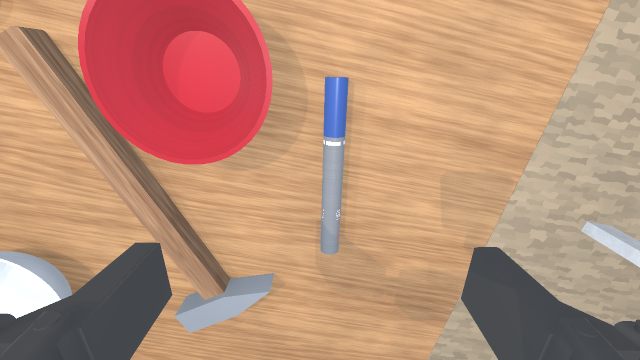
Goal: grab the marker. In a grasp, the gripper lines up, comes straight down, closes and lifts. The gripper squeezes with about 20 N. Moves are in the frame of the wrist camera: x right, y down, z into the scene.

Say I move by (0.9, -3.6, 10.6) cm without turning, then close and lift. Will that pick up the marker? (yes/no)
no

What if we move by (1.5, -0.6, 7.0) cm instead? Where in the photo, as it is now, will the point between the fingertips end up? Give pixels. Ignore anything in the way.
(342, 224)

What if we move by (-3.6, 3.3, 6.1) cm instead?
(257, 293)

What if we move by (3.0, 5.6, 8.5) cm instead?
(363, 312)

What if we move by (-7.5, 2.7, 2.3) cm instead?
(149, 314)

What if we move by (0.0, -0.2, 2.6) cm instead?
(317, 249)

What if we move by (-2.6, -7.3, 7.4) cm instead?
(276, 117)

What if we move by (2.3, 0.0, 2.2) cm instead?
(369, 254)

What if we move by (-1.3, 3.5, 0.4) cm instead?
(282, 359)
